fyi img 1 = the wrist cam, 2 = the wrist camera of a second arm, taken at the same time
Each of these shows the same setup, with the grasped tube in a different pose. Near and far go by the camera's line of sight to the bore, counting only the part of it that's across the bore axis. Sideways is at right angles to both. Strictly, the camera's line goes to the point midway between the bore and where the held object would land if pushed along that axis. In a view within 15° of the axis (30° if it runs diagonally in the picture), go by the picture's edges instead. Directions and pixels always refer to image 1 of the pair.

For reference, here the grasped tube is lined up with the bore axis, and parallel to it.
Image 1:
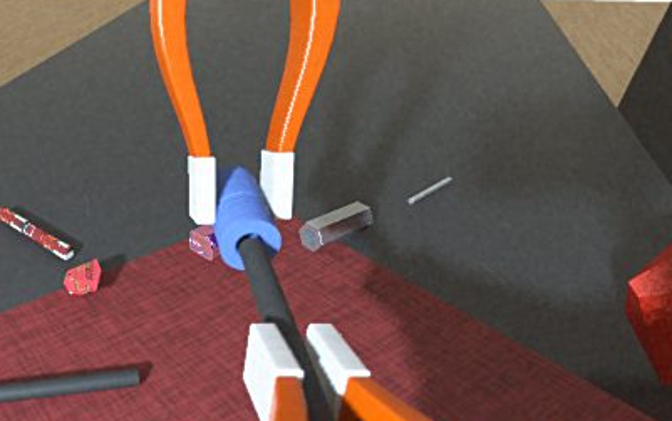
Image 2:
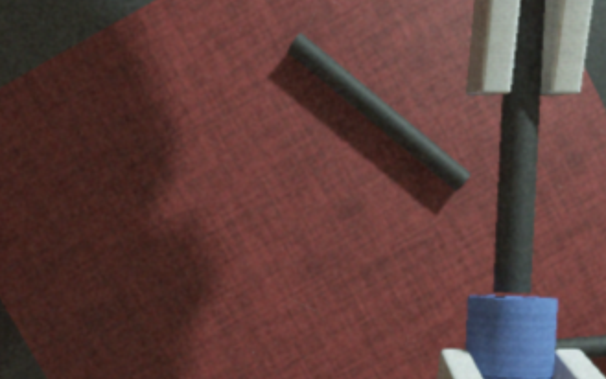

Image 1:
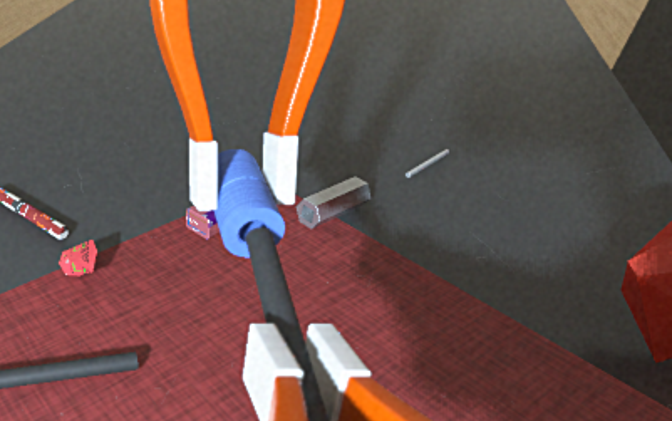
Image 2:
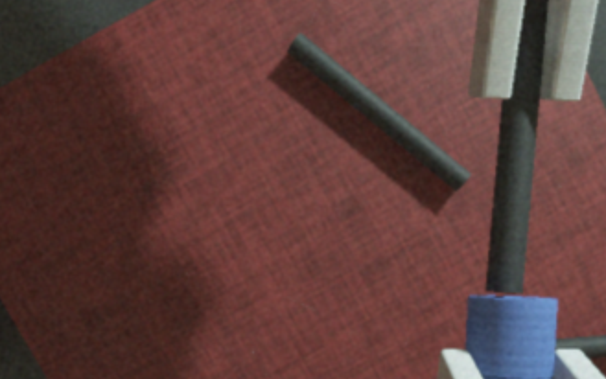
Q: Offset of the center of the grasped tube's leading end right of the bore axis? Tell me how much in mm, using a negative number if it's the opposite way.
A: 1.3
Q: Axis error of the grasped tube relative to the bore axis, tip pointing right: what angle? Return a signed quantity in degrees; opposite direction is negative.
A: 4
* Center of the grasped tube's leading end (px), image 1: (258, 237)
